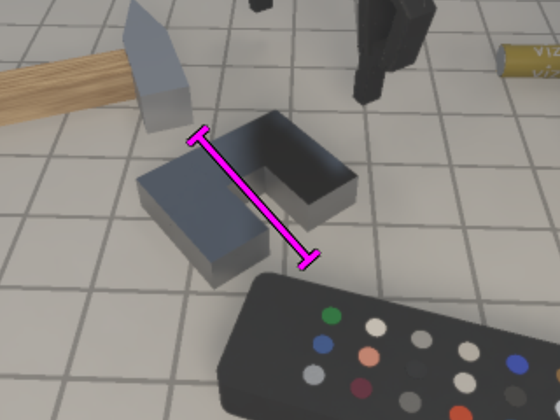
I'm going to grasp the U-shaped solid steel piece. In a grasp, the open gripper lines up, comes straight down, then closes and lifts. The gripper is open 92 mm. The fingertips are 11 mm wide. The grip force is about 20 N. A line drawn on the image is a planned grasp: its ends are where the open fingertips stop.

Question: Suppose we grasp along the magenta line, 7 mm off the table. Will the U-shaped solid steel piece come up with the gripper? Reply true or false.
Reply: true
